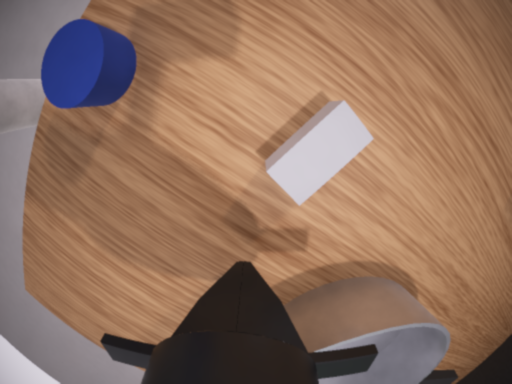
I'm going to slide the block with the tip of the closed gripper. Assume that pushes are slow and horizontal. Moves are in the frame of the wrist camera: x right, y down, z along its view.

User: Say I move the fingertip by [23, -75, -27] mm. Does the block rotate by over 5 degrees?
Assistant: Yes.

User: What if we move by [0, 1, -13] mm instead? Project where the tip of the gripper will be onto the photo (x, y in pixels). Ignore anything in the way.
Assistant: [242, 272]
